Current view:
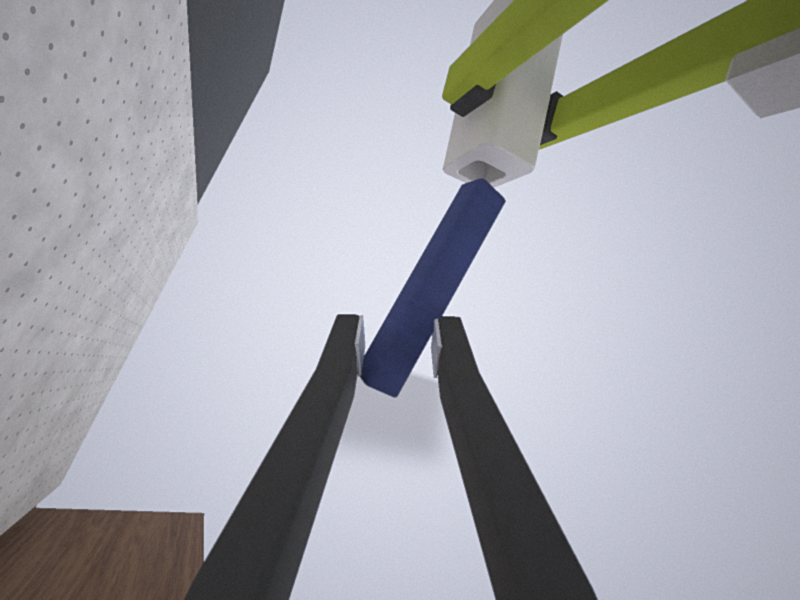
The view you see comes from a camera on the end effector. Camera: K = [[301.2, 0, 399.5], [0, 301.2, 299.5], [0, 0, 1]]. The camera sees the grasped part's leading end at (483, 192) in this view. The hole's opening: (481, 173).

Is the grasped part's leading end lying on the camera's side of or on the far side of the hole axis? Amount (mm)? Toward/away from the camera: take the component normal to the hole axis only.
Camera's side, 5.0 mm

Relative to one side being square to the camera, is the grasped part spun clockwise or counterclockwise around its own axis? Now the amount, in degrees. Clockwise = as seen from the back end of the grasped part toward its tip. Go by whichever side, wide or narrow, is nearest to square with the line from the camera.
Clockwise, 28.3°

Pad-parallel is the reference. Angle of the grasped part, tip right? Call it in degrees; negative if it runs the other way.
28.4

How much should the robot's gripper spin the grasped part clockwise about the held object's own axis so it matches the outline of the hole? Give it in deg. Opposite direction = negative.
-1.1

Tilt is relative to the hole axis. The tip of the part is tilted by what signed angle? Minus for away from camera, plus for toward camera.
-5.8°

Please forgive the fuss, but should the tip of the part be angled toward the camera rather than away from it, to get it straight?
Yes

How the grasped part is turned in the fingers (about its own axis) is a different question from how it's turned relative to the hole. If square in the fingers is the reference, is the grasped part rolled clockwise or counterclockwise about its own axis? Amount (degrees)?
Clockwise, 26.6°

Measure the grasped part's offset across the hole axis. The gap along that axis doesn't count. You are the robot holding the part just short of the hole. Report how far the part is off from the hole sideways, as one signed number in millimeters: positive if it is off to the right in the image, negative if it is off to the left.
+2.6 mm

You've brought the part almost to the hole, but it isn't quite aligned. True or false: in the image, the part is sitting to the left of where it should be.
False

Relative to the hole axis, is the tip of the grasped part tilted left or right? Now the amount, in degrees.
Right, 16.3°
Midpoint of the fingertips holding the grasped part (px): (398, 331)
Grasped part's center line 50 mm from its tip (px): (423, 299)
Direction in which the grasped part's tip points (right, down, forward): [0.49, -0.87, 0.07]
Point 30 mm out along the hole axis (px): (466, 242)
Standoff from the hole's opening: 9.9 mm
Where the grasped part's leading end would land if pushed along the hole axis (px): (488, 168)
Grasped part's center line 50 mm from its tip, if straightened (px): (457, 312)
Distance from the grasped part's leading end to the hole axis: 5.7 mm
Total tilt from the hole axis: 17.3°
